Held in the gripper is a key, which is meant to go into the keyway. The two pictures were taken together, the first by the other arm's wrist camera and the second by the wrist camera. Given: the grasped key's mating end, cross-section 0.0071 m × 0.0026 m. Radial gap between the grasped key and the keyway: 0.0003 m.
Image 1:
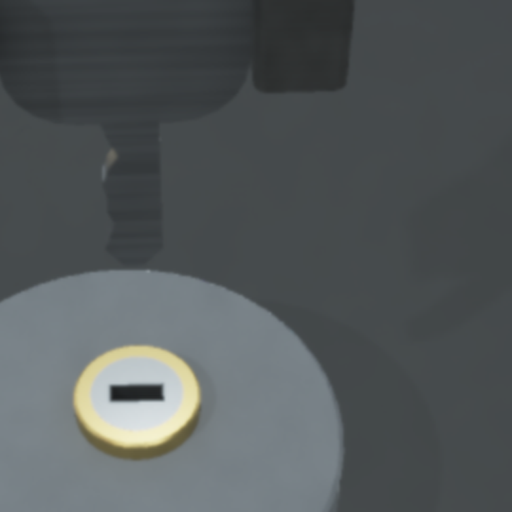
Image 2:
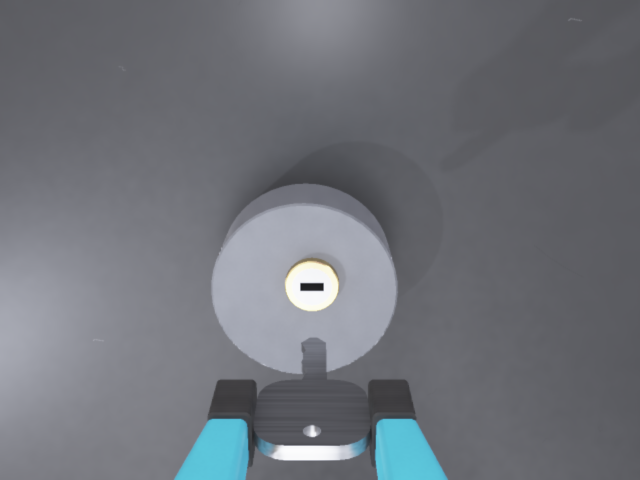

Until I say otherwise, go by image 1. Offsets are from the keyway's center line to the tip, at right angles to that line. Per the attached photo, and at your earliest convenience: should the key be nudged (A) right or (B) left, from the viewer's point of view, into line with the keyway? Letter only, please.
B
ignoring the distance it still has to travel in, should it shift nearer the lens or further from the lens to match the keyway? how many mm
further from the lens, 3.3 mm
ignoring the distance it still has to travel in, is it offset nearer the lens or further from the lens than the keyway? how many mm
nearer the lens, 3.3 mm
